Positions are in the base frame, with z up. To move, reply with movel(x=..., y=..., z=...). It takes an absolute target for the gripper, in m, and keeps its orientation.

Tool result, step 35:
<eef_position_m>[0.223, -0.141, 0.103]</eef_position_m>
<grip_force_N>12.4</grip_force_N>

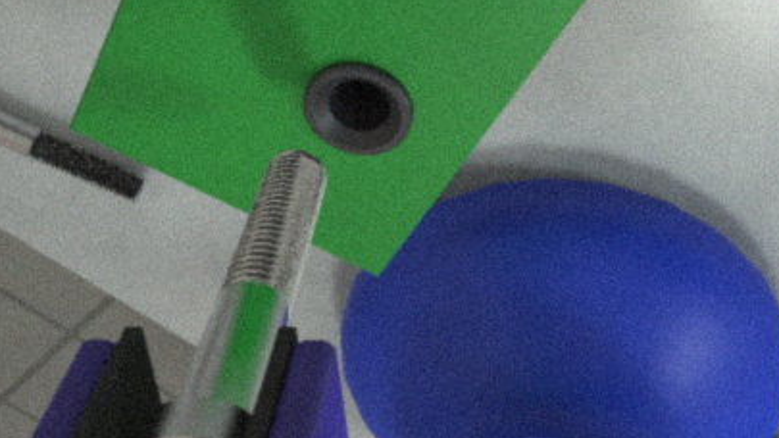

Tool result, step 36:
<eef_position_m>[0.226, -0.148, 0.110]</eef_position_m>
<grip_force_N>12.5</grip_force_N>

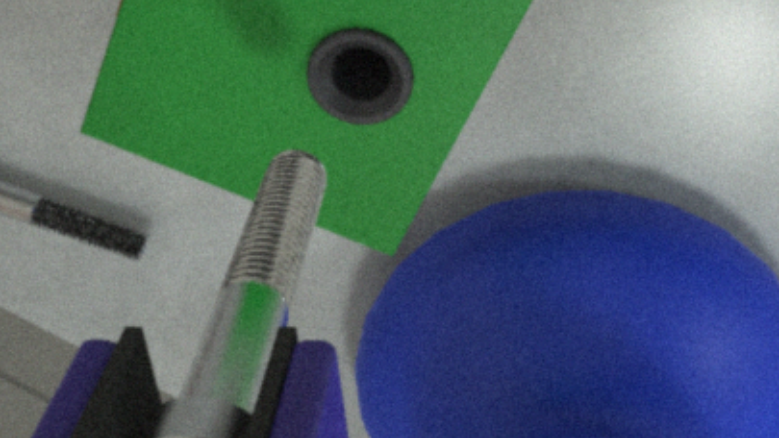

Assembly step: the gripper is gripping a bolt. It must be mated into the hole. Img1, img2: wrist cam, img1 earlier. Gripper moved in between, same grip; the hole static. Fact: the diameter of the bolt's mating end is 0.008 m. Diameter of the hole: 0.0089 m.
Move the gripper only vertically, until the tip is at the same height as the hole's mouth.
movel(x=0.226, y=-0.148, z=0.092)
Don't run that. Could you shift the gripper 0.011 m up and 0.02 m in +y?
movel(x=0.226, y=-0.128, z=0.121)
